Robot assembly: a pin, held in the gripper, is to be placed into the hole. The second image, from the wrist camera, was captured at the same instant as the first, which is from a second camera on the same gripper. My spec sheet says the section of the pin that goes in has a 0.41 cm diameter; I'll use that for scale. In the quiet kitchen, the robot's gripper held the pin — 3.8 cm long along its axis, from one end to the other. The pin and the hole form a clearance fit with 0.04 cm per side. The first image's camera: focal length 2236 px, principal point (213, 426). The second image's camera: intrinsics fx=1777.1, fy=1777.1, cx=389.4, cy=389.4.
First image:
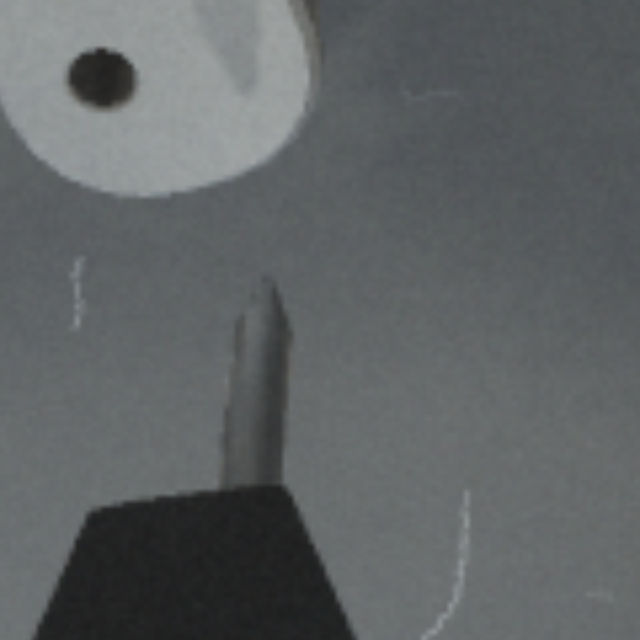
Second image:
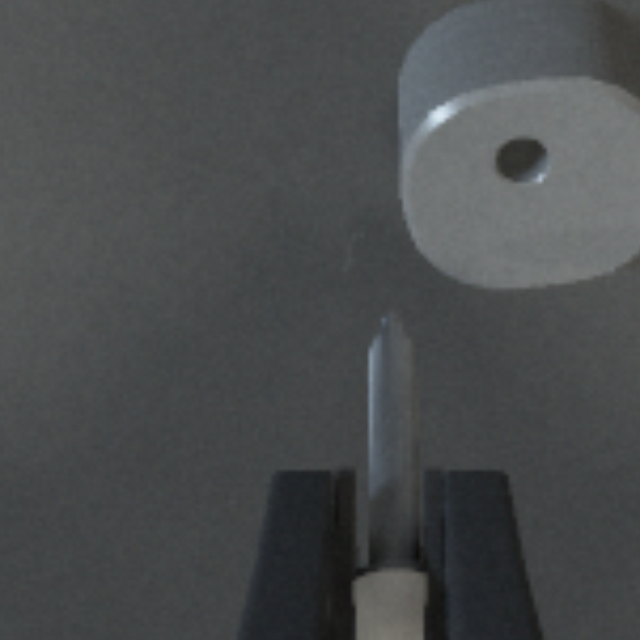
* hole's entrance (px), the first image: (102, 80)
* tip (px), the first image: (267, 277)
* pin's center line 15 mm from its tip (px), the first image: (255, 419)
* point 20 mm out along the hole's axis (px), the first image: (84, 253)
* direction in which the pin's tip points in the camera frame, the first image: [0.07, -0.68, 0.73]
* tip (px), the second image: (391, 313)
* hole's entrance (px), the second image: (523, 161)
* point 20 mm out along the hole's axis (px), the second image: (537, 296)
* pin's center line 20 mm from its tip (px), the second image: (393, 454)
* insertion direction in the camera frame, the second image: [0.00, -0.66, 0.75]
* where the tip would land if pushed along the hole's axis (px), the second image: (391, 249)
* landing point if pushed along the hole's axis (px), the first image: (268, 195)

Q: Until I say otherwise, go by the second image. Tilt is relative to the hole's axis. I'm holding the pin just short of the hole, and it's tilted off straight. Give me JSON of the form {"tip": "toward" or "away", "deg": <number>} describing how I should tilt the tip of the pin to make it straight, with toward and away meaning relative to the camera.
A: {"tip": "toward", "deg": 3}

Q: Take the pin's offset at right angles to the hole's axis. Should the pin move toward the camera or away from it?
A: toward

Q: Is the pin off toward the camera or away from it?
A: away

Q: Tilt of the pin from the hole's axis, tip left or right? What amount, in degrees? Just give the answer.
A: 0°

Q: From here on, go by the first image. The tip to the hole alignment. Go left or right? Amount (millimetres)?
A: 12.5 mm left

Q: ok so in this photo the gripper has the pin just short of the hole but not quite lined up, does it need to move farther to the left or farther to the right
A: farther to the left
